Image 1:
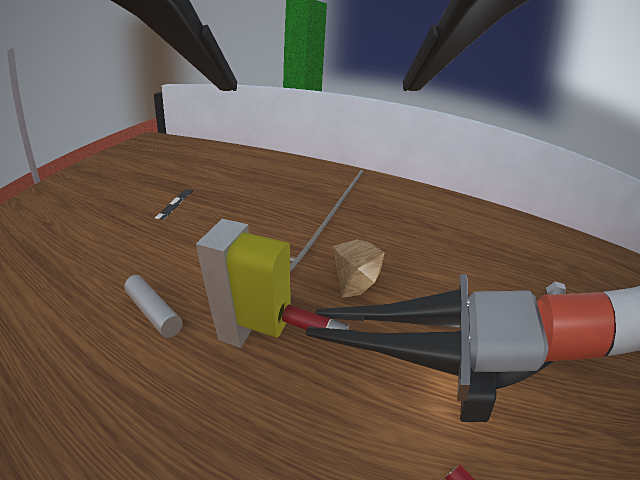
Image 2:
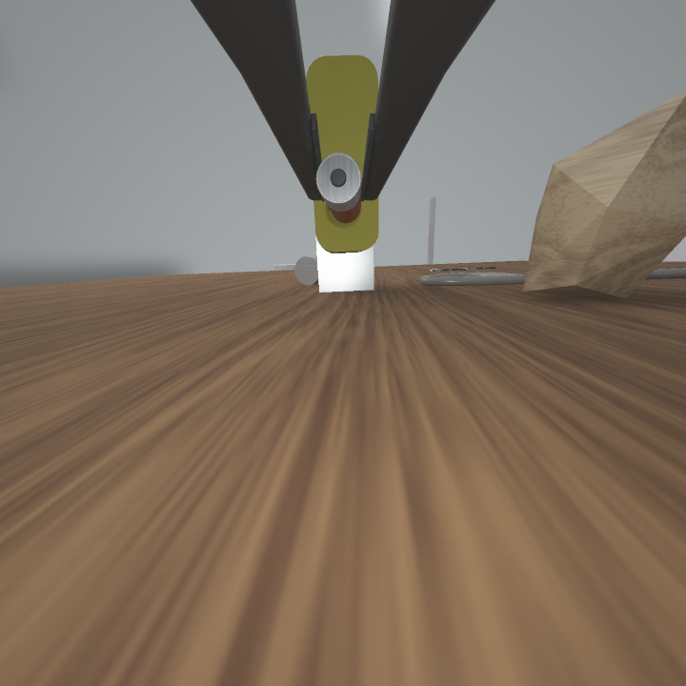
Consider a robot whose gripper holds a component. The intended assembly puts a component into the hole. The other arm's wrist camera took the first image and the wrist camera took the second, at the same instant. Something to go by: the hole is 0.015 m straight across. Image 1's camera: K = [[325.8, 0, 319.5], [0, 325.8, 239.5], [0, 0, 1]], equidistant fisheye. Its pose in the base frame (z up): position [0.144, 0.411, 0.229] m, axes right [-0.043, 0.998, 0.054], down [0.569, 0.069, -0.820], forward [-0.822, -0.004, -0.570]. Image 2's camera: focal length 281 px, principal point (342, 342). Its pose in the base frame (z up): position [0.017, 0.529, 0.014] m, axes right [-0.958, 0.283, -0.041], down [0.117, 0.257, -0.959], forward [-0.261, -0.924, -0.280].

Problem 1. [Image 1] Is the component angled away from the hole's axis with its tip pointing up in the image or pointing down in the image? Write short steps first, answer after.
Tip at (285, 312)
30 mm back along its center line: (321, 325)
If it were straight, that would be at (322, 323)
The difference has a component of 2.7 px down in the image
At about 1.3 px/mm, that's 2.7 / 1.3 = 2.1 mm
Its back end leans asin(2.1 / 30) = 4° that way, so its tip points up in the image
Final answer: up
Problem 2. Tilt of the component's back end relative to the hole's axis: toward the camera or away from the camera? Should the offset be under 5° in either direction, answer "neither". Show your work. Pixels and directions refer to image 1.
If it were straight, the component would be seen about 75° from end-on
It's seen about 72° from end-on
Its back end leans 75 - 72 = 3° toward the camera, so its tip points away from the camera
Final answer: neither
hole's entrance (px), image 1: (282, 313)
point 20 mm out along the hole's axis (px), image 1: (306, 319)
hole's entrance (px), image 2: (343, 208)
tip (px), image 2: (346, 207)
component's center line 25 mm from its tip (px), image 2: (343, 196)
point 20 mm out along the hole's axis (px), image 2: (345, 199)
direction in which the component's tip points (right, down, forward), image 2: [0.06, -0.28, 0.96]
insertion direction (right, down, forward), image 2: [-0.03, -0.28, 0.96]
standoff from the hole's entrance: 2.5 mm
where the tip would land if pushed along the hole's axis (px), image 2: (345, 208)
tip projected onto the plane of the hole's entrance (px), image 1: (282, 312)
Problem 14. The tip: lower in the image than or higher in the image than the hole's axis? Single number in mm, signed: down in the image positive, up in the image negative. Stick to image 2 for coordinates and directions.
0.0
